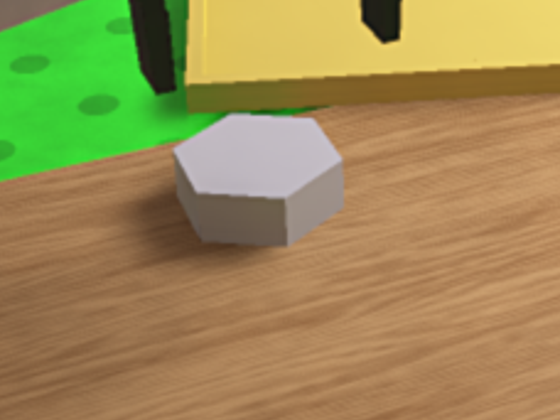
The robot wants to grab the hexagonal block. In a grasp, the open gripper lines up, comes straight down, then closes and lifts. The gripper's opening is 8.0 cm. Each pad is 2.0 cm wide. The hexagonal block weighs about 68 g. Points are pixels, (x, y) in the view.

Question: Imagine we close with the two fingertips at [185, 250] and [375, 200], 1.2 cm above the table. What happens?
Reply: It slips out as the fingers close.
